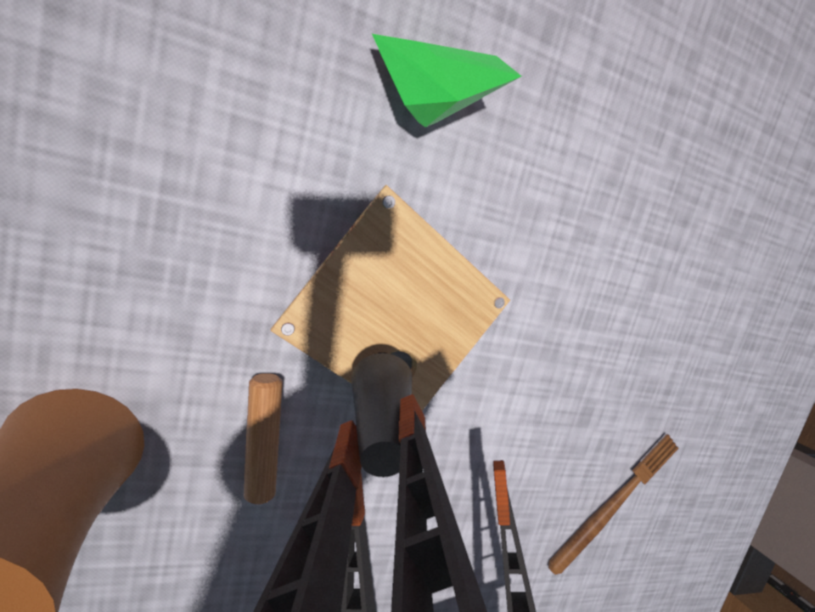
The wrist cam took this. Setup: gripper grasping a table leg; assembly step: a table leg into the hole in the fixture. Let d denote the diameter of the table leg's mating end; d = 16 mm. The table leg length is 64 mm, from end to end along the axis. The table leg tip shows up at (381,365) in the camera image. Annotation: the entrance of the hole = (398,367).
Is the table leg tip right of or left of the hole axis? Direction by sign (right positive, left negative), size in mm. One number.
-10.6

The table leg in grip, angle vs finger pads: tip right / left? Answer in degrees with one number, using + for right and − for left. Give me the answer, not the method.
0

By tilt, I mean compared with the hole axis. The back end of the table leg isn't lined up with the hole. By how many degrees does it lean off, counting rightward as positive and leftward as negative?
-14°

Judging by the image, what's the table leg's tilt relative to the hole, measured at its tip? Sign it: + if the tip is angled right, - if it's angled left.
14°

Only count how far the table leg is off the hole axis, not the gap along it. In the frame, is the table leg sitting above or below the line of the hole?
Above

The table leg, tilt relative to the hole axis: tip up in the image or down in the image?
Up

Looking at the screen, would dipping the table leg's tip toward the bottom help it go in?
Yes
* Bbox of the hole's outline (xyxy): [383, 352, 414, 382]
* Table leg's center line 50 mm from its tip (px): (383,434)
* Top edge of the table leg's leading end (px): (381,352)
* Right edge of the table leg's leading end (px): (395,365)
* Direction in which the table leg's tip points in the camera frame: [-0.07, -0.42, 0.90]
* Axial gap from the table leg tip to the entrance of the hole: 5.1 mm
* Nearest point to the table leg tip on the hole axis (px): (401,371)
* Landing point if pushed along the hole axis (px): (378,361)
